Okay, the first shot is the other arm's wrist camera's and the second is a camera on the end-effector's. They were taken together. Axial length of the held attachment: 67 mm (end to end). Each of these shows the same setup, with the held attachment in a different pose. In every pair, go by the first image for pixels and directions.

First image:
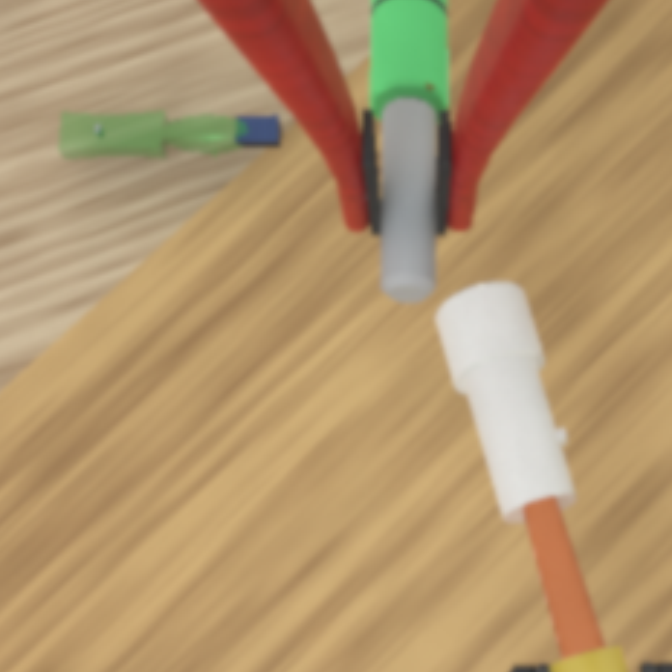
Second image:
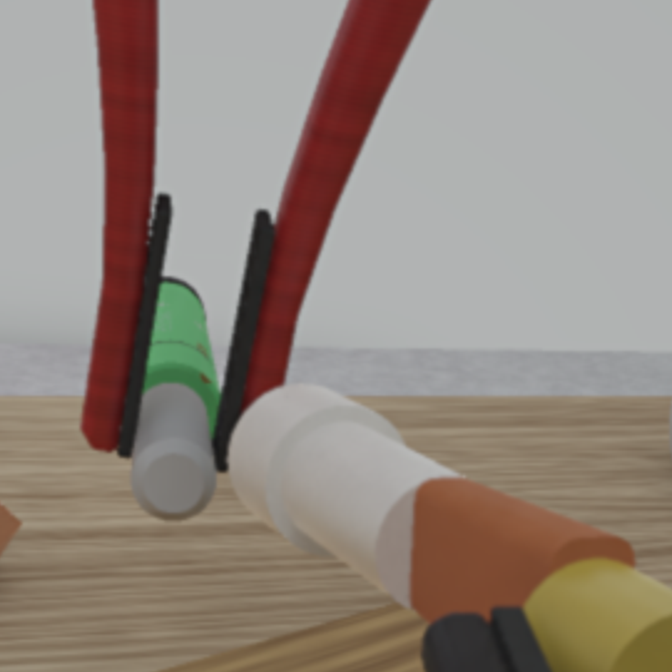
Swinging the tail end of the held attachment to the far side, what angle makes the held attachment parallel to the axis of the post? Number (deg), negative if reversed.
2
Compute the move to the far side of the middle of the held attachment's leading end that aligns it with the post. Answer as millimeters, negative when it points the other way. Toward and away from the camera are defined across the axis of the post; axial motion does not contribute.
5.5
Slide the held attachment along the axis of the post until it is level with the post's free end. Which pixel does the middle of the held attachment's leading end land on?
[479, 278]

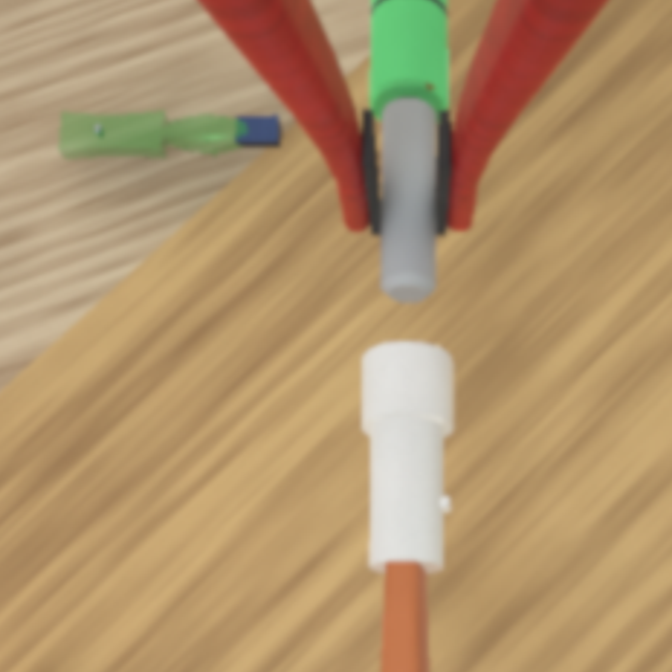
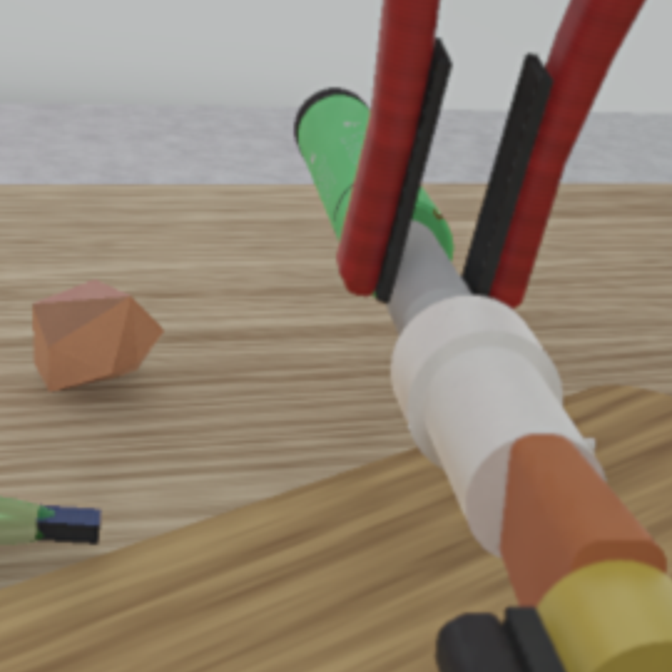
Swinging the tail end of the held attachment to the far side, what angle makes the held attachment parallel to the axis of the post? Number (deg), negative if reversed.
0
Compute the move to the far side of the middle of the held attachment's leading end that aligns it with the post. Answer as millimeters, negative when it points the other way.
0.0
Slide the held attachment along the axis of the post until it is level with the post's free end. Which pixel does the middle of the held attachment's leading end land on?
[408, 294]

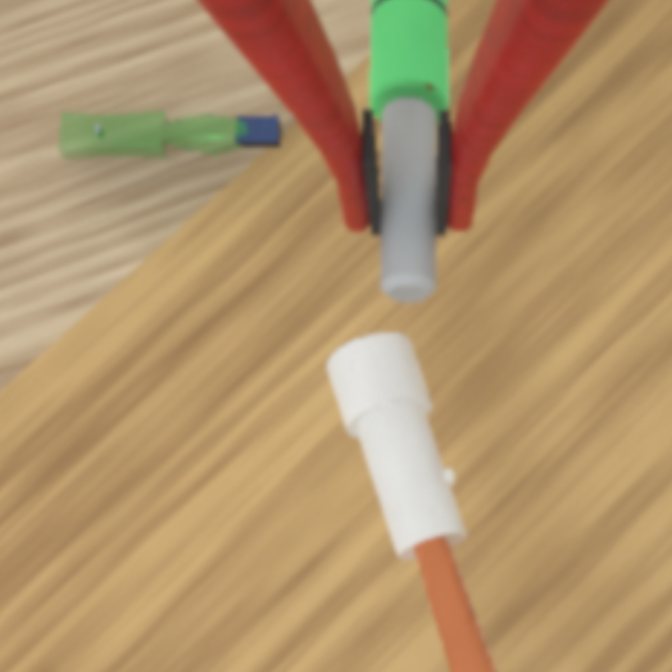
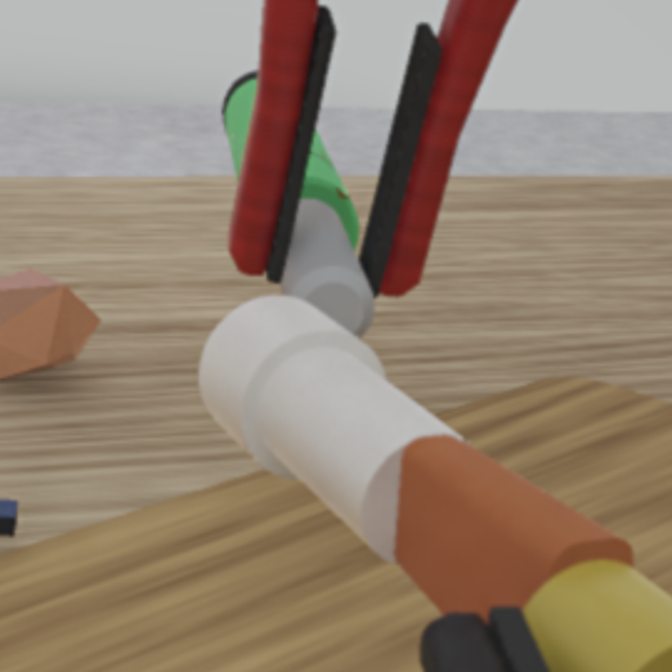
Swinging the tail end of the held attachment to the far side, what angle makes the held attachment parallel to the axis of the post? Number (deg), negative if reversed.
3
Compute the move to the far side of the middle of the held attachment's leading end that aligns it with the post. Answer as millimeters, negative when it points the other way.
-4.0
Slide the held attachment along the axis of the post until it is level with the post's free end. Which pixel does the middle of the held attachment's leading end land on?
[369, 304]

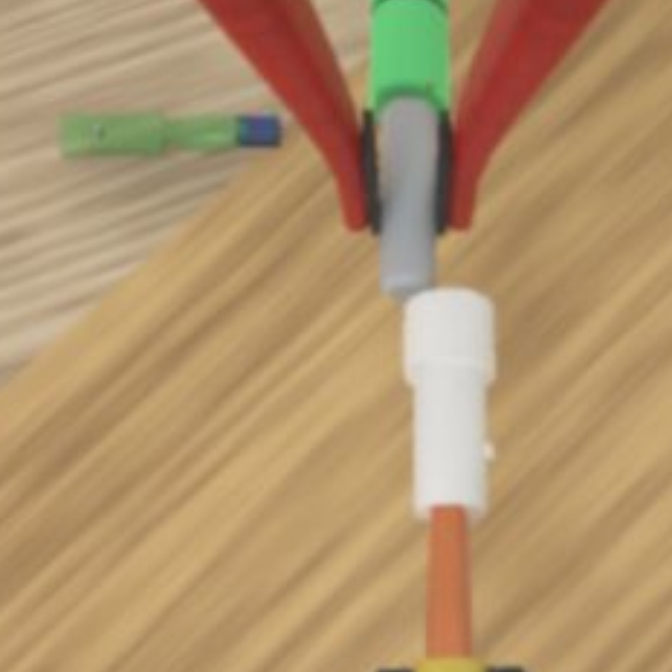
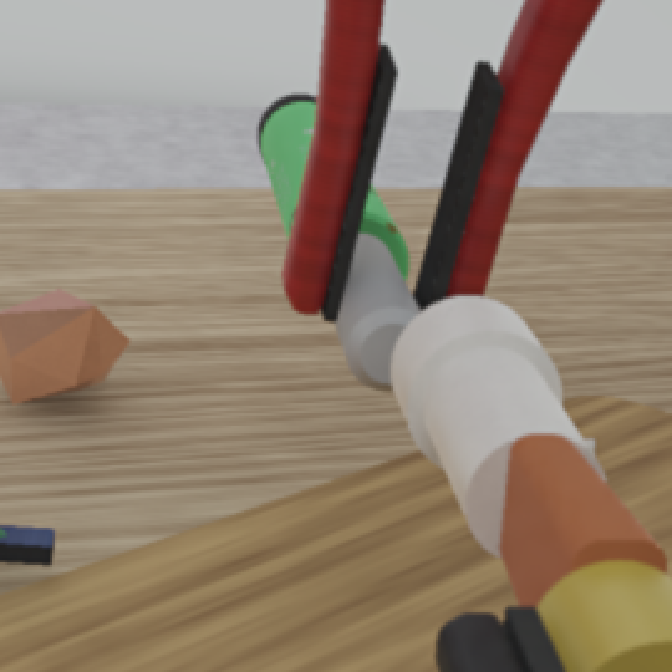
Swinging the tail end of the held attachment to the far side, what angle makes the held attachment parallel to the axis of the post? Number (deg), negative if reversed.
0
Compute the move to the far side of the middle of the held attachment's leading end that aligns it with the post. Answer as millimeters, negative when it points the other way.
0.6
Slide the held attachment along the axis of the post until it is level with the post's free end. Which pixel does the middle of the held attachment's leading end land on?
[449, 293]

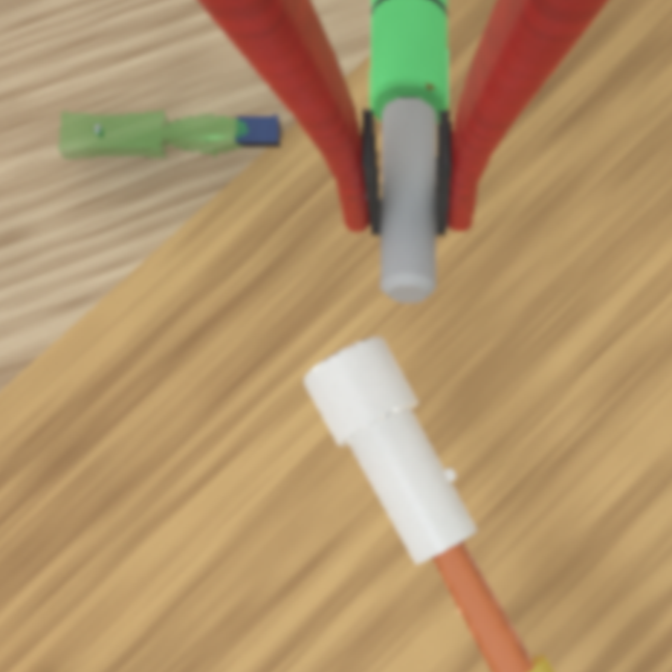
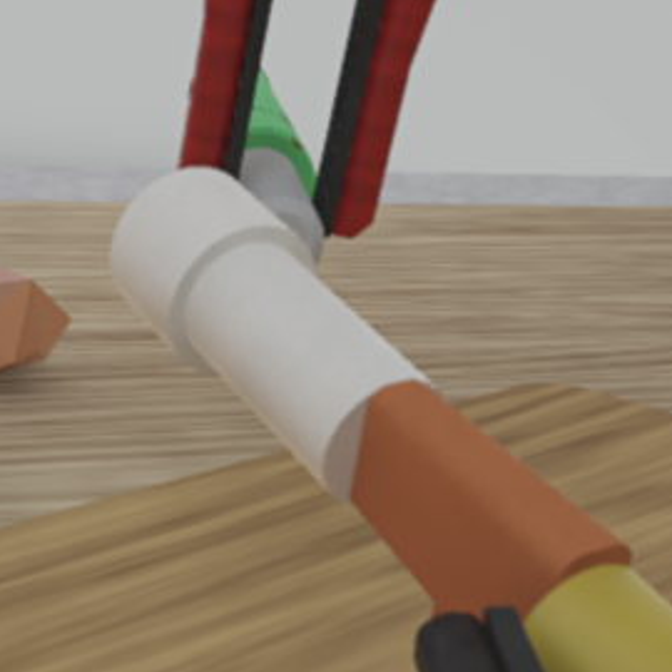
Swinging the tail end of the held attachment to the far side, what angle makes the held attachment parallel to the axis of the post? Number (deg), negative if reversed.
-12
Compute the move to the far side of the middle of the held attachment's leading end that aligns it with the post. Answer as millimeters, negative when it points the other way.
0.7
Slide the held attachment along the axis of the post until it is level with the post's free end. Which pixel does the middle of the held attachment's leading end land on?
[343, 289]

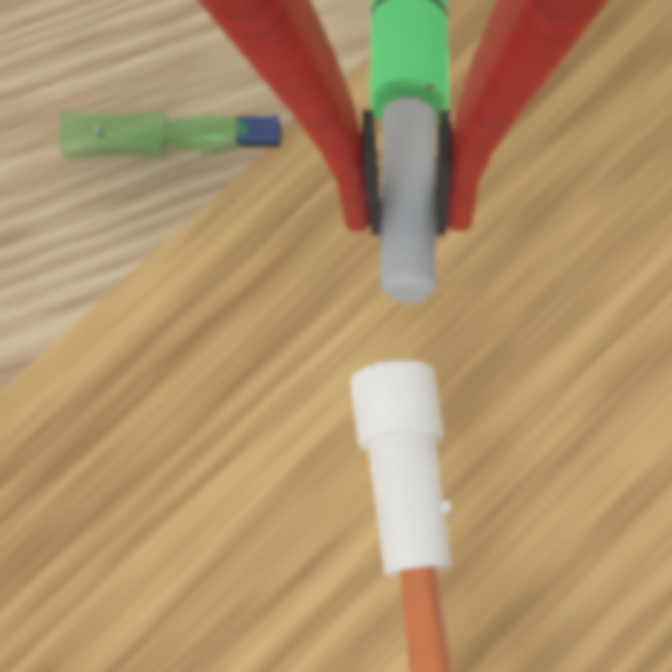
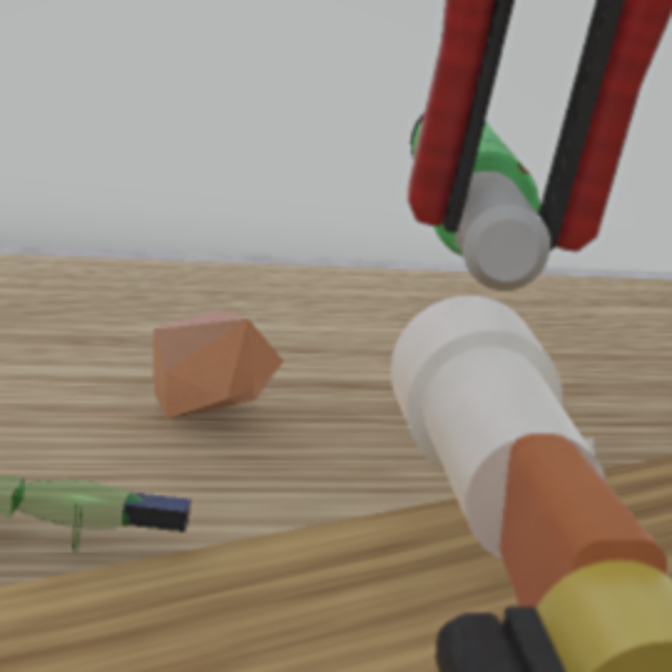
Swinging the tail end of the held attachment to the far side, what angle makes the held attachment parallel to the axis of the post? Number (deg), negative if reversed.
-4
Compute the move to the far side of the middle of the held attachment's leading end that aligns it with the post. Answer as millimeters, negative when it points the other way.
-10.3
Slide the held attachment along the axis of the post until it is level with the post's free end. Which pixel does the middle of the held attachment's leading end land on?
[392, 322]
